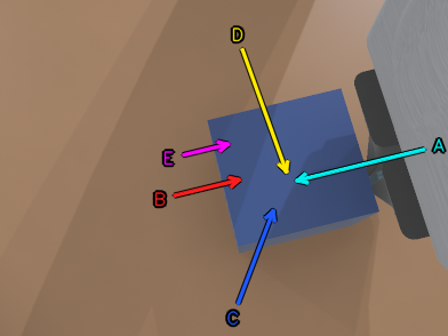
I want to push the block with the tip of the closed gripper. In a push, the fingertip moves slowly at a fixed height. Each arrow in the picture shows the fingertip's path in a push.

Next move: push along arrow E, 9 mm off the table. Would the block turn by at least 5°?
Yes.
